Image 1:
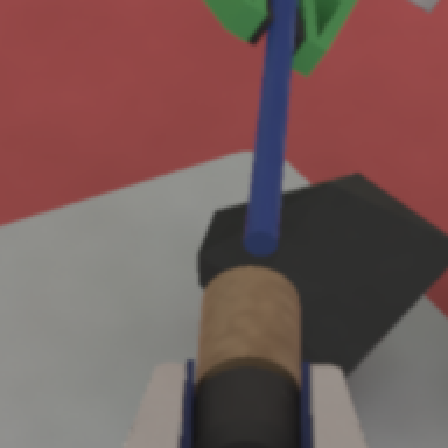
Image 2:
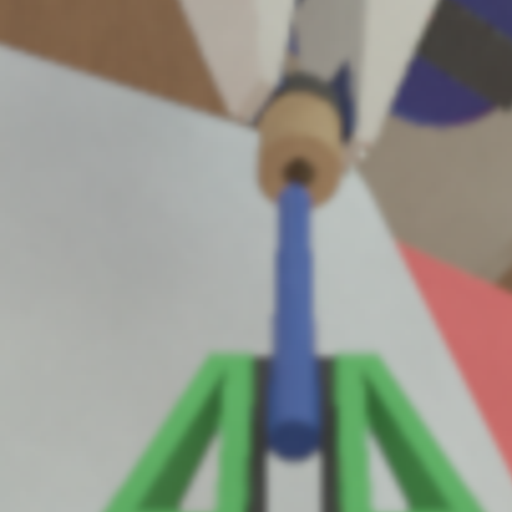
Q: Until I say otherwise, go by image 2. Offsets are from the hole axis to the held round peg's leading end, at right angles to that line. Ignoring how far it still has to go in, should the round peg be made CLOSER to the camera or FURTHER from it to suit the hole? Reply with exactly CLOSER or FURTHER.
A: FURTHER

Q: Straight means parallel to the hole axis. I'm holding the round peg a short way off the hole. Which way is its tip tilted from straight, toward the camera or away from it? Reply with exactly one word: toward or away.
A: away
